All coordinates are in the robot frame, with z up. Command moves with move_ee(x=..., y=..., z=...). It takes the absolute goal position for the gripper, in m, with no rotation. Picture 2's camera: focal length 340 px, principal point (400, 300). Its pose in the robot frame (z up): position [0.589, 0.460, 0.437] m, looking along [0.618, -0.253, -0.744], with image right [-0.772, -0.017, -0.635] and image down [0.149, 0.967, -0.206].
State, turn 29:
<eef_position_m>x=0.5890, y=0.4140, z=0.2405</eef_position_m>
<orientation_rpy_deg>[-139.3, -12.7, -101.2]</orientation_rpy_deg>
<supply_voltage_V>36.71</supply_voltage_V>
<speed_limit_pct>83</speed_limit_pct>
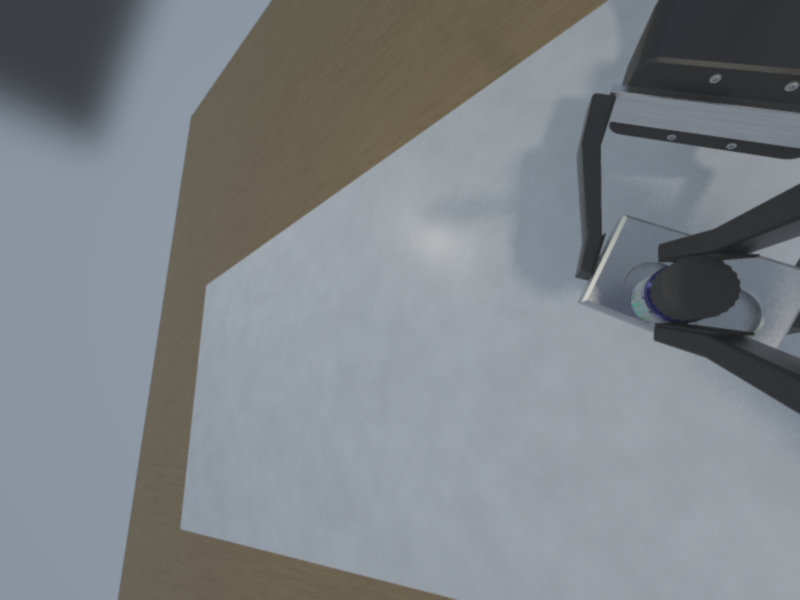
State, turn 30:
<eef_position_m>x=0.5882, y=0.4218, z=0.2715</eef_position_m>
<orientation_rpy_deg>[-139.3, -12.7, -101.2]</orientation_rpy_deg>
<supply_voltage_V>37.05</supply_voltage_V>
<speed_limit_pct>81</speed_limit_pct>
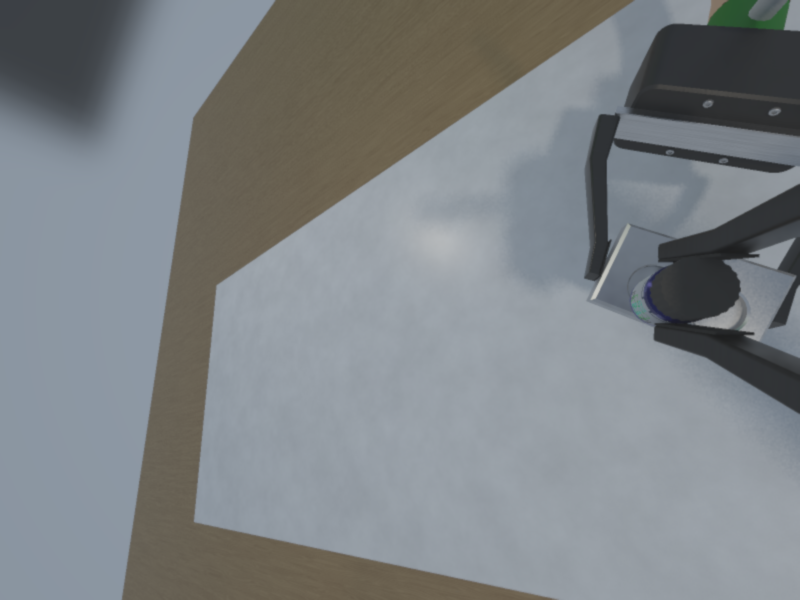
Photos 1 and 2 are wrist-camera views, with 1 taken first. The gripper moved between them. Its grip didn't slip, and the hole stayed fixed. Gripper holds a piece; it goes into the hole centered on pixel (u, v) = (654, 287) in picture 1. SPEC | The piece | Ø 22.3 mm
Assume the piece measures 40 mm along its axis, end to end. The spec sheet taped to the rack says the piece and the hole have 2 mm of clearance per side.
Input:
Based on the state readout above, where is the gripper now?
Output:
x=0.5882, y=0.4218, z=0.2715
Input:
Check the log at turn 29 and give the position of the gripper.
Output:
x=0.5890, y=0.4140, z=0.2405
